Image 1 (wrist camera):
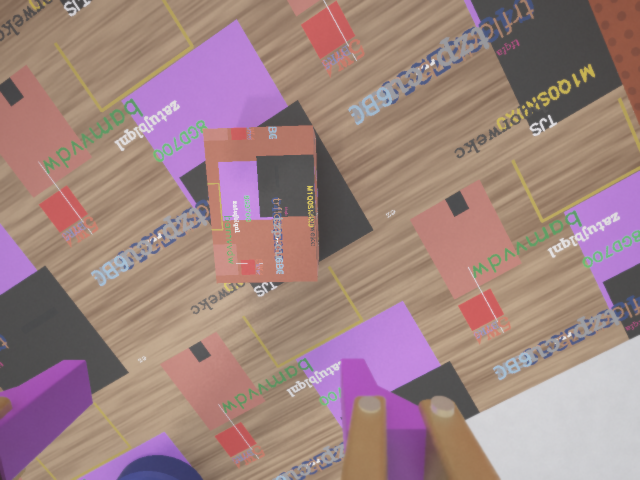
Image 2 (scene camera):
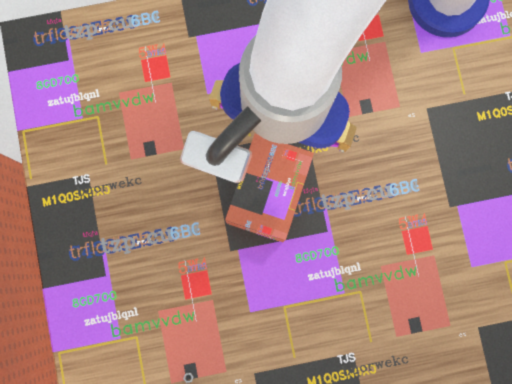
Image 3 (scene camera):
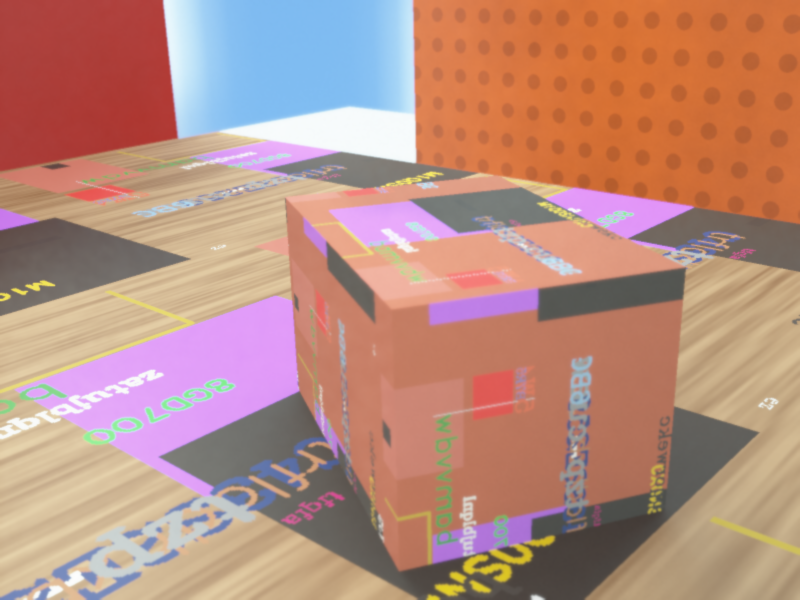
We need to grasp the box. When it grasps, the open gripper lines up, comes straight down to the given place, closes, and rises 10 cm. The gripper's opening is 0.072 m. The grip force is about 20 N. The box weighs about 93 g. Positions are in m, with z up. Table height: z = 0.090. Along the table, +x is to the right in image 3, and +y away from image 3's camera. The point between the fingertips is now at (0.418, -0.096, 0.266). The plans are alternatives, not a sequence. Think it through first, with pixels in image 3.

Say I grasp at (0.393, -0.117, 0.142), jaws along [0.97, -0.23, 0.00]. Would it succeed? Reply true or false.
Open fingertips: (263, 330) and (631, 355)
Their height above the table: 0.052 m
Way in: clear.
The fingers overlap it by 0.007 m from their tips.
They meet a corner or a slope.
That's too steep for friction to hold.
Answer: false

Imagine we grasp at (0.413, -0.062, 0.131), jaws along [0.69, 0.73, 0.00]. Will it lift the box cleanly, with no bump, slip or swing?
Open fingertips: (414, 338) and (589, 262)
Their height above the table: 0.041 m
Way in: a finger hits the box at (435, 269).
Answer: No

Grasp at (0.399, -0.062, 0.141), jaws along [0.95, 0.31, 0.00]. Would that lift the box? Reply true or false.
Open fingertips: (314, 279) and (585, 244)
Their height above the table: 0.051 m
Way in: clear.
The fingers overlap it by 0.009 m from their tips.
Width at the pads: 0.064 m
Once gripped, the pads press on it head-on.
Weight: about 93 g
Center of mass: (456, 338), 0.002 m horizontally from the middle of where it's gripped
The pads can hold that.
Answer: true

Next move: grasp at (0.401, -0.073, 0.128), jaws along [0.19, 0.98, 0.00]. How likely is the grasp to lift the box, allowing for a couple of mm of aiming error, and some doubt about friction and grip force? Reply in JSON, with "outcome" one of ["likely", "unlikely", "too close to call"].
Open fingertips: (444, 390) and (482, 277)
Their height above the table: 0.038 m
Way in: a finger hits the box at (457, 202).
Answer: {"outcome": "unlikely"}

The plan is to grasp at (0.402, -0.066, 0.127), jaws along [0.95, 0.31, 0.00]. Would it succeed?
Open fingertips: (325, 338) and (594, 299)
Their height above the table: 0.037 m
Way in: clear.
The fingers overlap it by 0.022 m from their tips.
Width at the pads: 0.065 m
Once gripped, the pads press on it head-on.
Weight: about 93 g
Center of mass: (456, 338), 0.006 m horizontally from the middle of where it's gripped
The pads can hold that.
Answer: Yes
